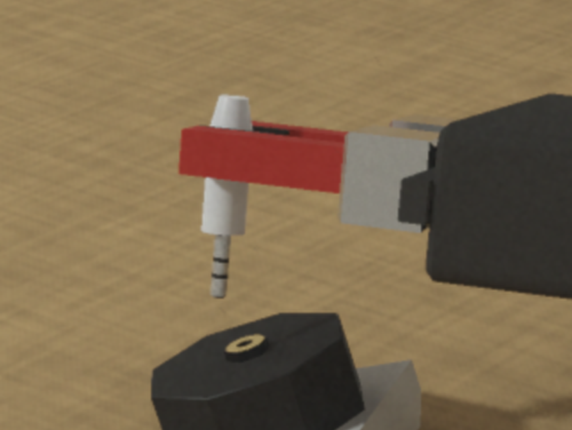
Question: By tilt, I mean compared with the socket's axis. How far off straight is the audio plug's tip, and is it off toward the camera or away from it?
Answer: 7°, toward the camera
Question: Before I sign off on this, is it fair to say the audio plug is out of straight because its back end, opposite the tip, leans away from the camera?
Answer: Yes
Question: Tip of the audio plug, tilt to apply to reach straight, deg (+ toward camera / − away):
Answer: -7°
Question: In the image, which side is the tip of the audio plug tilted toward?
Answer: Left
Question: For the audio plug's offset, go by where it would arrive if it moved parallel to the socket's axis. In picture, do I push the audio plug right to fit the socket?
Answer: Yes
